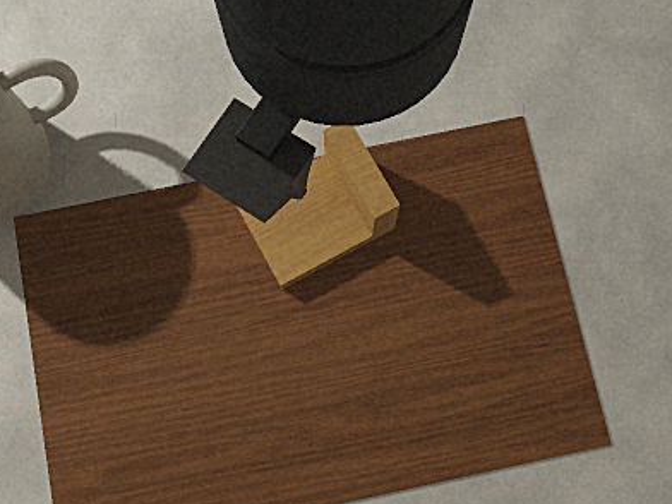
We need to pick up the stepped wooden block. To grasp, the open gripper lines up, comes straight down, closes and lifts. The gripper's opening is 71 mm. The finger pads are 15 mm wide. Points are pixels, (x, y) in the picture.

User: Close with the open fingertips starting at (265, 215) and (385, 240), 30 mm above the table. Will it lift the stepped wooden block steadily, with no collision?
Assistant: No
